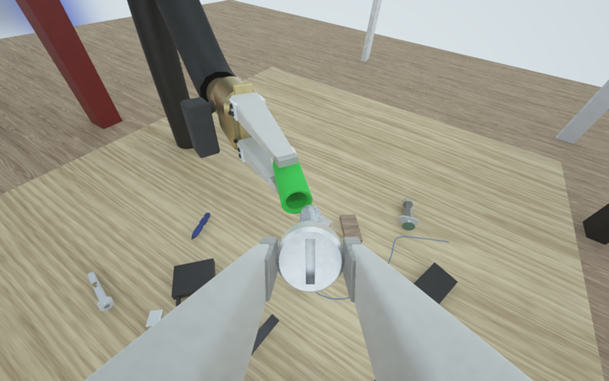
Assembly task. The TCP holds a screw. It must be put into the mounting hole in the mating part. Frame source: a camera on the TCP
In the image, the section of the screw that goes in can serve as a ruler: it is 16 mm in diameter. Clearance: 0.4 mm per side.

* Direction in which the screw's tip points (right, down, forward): [0.01, -0.14, 0.99]
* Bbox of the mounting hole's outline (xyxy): [286, 194, 307, 210]
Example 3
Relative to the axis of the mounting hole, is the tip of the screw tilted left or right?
Right
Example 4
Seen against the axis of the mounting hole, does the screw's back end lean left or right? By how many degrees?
5 degrees left
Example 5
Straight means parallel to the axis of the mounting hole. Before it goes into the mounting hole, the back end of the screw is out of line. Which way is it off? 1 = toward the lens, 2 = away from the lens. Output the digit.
1
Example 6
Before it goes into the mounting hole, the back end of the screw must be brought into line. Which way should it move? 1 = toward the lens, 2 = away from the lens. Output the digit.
2
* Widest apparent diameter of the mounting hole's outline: 22 px
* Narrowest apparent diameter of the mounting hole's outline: 16 px
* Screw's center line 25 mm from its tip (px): (310, 223)
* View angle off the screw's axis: 14 degrees
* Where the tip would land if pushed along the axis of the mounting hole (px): (308, 209)
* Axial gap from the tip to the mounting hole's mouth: 5.6 mm
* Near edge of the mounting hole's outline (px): (294, 194)
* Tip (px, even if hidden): (310, 214)
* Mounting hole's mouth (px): (297, 202)
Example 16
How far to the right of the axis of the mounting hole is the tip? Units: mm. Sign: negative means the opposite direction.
6.9
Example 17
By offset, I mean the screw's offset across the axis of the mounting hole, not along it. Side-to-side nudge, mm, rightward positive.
-6.9 mm
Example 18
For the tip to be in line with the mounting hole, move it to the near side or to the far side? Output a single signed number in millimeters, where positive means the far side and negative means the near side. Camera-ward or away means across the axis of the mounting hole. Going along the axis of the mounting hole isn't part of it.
-11.1
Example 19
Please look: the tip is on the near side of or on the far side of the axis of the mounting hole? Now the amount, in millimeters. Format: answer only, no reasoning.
11.1 mm to the far side
